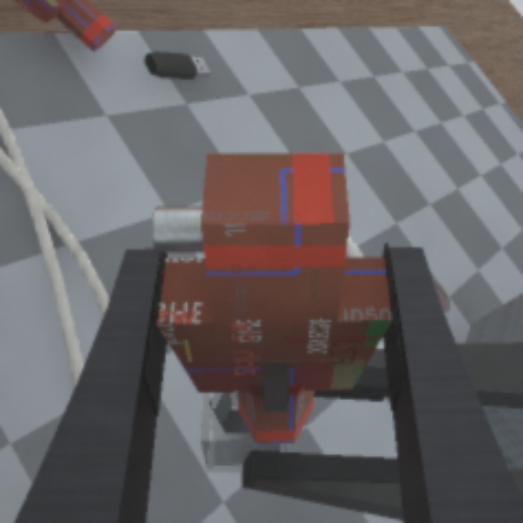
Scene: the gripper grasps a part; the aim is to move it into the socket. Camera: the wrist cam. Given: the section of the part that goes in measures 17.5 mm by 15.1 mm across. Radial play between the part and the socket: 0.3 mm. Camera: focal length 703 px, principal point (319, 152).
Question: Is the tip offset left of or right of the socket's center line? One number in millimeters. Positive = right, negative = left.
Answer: 7
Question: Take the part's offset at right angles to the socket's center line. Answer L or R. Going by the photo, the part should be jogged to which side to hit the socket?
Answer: L
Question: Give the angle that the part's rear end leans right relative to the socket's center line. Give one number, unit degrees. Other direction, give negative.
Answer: 0
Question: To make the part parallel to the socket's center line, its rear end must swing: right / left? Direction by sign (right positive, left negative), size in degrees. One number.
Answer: 0
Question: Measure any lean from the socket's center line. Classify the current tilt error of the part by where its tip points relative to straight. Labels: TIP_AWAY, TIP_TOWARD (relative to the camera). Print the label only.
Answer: TIP_TOWARD
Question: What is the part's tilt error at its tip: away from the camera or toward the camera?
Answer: The tip is off by 2° toward the camera.
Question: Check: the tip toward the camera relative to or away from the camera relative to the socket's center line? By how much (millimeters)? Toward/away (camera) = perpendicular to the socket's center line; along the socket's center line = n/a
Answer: toward, 6 mm
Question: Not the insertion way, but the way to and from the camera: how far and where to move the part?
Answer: 6 mm farther from the camera
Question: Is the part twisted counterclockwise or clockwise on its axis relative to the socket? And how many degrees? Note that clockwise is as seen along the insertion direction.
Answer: 0 degrees
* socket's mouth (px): (245, 401)
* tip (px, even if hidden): (275, 413)
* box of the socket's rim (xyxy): [210, 370, 279, 433]
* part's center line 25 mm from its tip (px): (275, 364)
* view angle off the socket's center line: 22 degrees
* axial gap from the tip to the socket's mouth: 5 mm
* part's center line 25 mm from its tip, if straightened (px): (275, 368)
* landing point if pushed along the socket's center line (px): (275, 421)
